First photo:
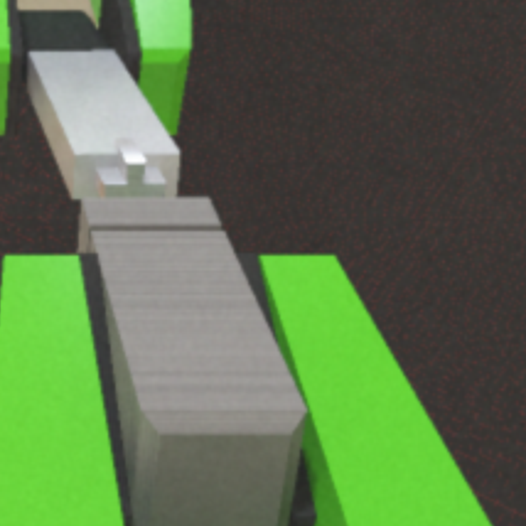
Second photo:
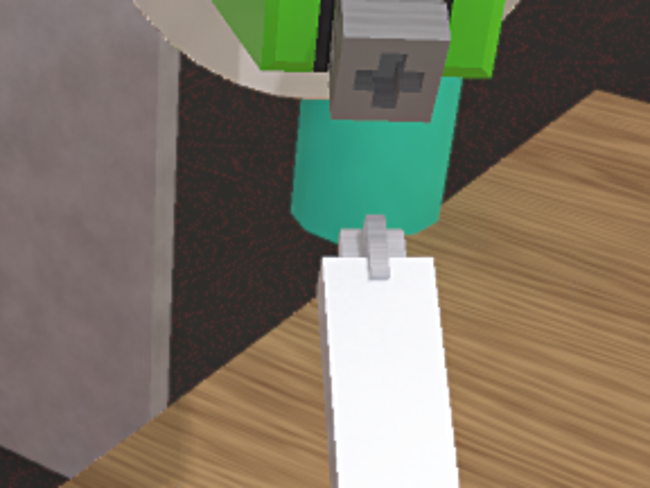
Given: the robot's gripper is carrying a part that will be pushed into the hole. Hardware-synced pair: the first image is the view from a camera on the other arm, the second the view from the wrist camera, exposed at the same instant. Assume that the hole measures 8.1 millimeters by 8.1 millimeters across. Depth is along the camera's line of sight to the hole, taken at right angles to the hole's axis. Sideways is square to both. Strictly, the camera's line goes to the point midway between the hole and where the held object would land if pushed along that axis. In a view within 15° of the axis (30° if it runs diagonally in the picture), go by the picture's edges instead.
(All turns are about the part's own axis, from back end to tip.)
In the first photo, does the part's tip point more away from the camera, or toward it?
Toward

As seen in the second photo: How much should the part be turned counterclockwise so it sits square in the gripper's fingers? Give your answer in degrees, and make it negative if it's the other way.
0
